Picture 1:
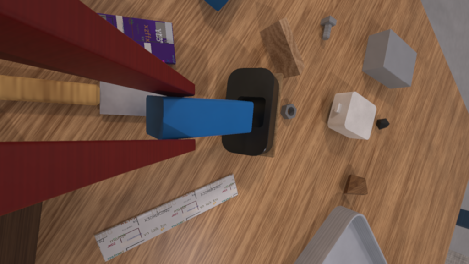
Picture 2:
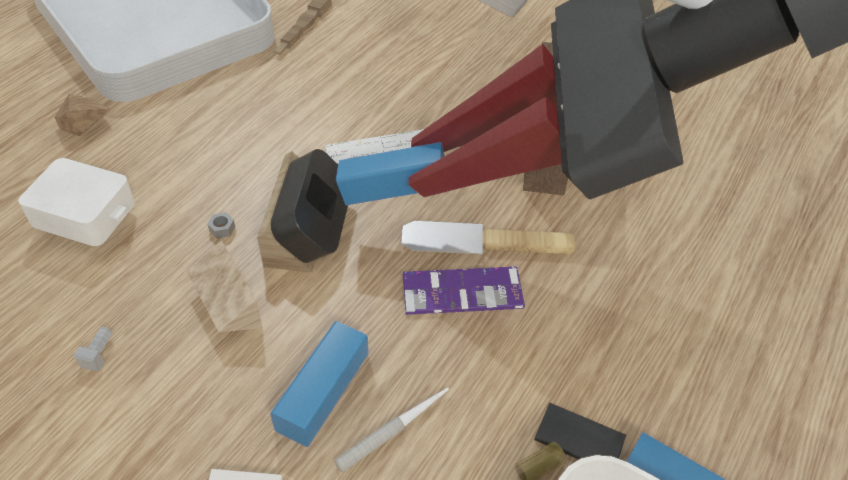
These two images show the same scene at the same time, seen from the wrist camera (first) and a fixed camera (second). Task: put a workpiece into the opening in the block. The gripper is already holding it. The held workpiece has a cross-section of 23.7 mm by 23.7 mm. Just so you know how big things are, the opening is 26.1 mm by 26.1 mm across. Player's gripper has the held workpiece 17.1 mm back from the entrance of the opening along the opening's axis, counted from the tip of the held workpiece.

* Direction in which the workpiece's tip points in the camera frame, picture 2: [-0.98, 0.16, 0.15]
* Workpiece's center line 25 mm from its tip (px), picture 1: (217, 116)
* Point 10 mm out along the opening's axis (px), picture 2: (332, 191)
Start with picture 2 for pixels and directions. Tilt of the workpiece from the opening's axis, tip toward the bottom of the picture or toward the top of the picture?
Up
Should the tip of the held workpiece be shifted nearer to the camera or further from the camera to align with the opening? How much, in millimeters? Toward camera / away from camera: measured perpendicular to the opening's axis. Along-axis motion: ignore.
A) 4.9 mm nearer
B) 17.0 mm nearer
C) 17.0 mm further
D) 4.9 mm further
A
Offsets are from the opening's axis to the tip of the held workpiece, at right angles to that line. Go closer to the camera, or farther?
Closer.
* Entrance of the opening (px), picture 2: (321, 196)
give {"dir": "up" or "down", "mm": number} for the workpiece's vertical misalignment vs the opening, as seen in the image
{"dir": "up", "mm": 2.5}
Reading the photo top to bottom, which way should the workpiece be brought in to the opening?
Toward the bottom
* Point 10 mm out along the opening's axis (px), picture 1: (246, 110)
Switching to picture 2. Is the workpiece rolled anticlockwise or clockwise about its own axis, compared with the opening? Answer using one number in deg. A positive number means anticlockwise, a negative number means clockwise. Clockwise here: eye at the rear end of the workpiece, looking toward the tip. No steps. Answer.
-4
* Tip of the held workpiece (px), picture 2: (342, 182)
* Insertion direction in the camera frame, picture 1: [0.39, 0.02, 0.92]
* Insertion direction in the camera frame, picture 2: [-0.80, 0.32, 0.50]
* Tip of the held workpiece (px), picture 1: (241, 115)
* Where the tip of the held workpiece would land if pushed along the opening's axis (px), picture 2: (324, 191)
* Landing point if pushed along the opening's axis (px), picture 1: (248, 117)
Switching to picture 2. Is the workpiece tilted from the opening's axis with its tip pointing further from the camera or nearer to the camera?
Nearer
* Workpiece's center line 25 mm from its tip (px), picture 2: (378, 176)
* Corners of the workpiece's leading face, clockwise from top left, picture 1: (232, 99), (254, 102), (251, 133), (230, 128)
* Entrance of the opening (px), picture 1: (249, 111)
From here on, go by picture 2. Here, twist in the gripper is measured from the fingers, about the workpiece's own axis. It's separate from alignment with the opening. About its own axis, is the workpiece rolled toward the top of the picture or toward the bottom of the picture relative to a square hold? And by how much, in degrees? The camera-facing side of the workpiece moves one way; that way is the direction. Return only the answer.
Up, 12°
